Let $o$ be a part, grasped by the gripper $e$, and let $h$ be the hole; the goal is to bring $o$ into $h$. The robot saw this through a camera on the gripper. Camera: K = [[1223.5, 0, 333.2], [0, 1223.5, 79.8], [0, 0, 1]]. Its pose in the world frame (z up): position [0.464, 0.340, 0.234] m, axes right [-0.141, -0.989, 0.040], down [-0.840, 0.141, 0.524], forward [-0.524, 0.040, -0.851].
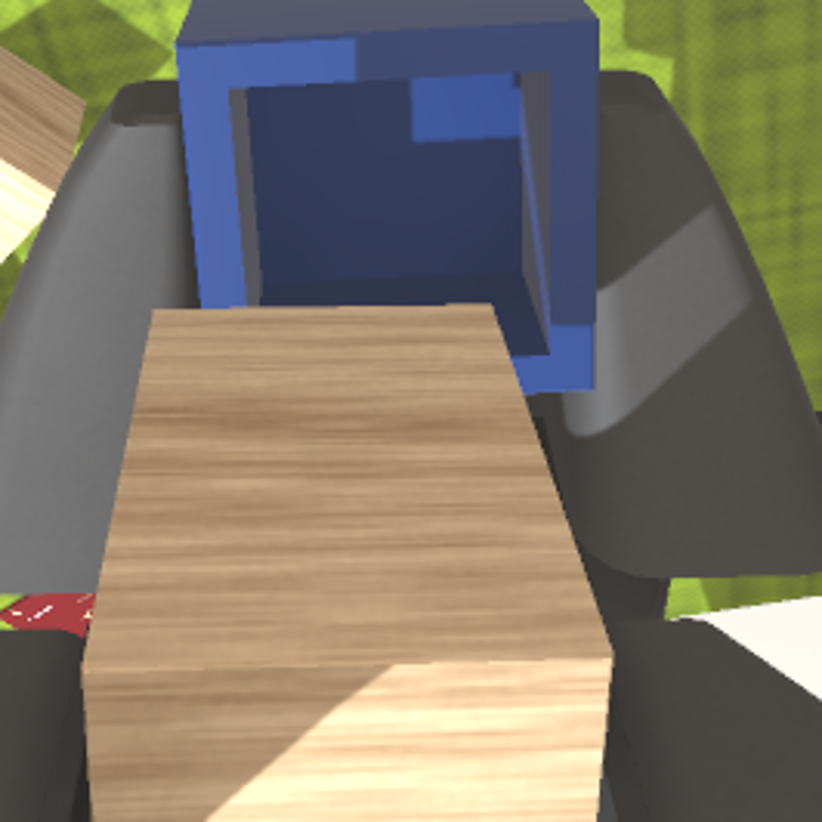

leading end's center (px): [322, 451]
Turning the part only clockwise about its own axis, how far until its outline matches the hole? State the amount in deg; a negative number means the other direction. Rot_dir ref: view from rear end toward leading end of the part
-4
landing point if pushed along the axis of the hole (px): [323, 348]
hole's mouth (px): [395, 226]
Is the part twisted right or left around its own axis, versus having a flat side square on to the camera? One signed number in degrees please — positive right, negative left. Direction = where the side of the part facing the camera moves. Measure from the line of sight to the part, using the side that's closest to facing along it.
3
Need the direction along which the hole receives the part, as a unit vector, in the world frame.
[-0.24, 0.00, -0.97]
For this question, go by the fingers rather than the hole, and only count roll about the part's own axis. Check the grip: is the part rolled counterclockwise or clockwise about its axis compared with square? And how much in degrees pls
1° clockwise
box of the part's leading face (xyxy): [153, 303, 491, 589]
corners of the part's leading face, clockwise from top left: [153, 308], [491, 303], [476, 582], [165, 589]
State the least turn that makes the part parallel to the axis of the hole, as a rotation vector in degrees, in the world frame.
[-2, 0, 1]
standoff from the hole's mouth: 15.6 mm
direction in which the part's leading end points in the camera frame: [-0.04, -0.30, 0.95]
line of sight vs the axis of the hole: 25°
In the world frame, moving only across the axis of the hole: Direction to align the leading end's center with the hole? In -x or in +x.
+x
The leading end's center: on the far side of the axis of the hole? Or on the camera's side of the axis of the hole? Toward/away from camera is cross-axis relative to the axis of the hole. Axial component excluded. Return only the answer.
far side
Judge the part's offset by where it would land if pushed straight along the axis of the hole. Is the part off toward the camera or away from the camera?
away from the camera
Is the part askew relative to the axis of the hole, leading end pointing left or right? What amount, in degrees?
2° left
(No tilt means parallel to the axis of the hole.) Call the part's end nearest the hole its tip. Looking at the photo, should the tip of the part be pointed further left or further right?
It should be pointed further right.
